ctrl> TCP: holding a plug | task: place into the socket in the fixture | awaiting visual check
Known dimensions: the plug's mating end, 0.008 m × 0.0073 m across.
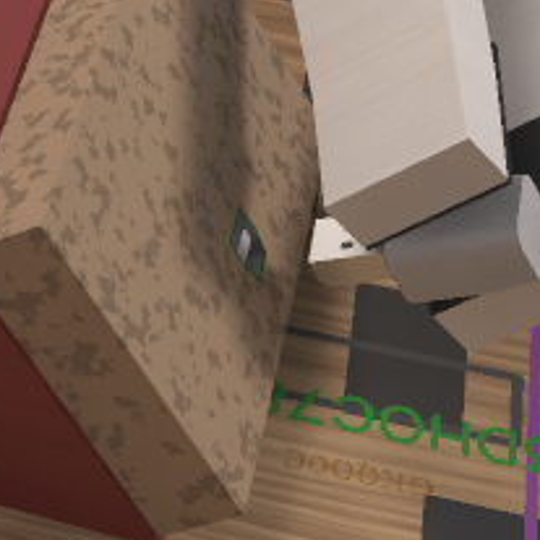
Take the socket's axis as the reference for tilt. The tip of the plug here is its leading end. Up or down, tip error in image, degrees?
Up 9°
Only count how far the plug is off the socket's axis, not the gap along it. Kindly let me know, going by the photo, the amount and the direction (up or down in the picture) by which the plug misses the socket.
Down, 4.7 mm
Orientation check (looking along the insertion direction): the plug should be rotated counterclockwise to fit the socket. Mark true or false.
False
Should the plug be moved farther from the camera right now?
No
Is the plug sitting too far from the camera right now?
Yes
